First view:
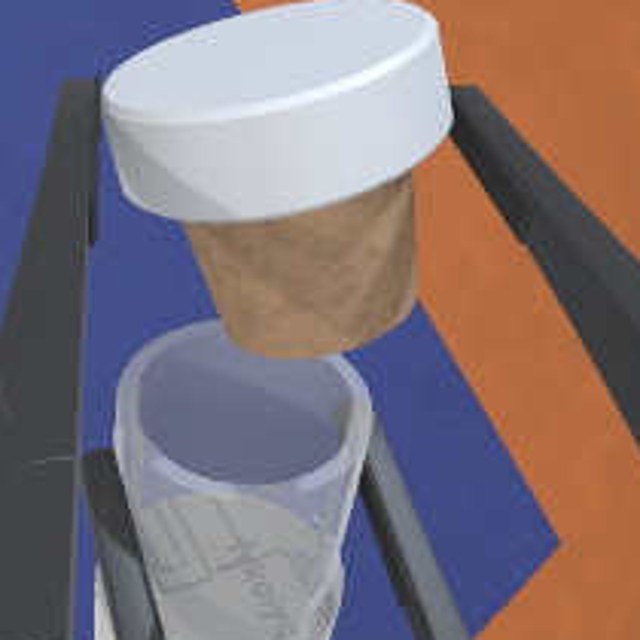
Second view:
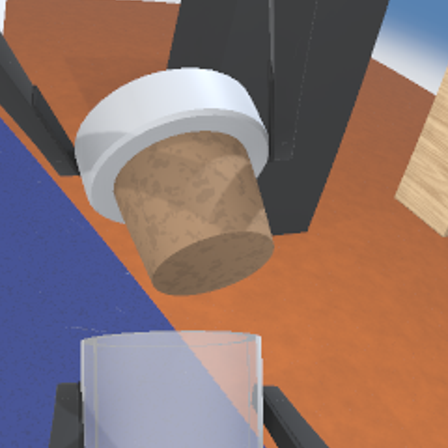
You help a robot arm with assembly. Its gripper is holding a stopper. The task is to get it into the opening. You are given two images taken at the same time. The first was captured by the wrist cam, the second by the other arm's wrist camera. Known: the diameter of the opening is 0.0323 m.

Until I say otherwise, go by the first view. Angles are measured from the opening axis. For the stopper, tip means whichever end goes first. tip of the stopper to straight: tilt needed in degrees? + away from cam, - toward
+8°

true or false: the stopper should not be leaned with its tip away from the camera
false

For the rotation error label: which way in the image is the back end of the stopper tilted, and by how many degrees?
Left, 18°

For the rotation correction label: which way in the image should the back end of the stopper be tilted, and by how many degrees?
Right, 18°

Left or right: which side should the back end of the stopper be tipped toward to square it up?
Right

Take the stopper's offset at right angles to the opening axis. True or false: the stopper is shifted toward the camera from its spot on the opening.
False

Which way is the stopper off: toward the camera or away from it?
Away from the camera, 5 mm.

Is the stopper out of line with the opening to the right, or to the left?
right

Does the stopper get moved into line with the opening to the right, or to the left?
left

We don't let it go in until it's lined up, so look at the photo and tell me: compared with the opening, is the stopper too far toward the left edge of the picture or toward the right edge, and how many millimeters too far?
Toward the right edge, 8 mm
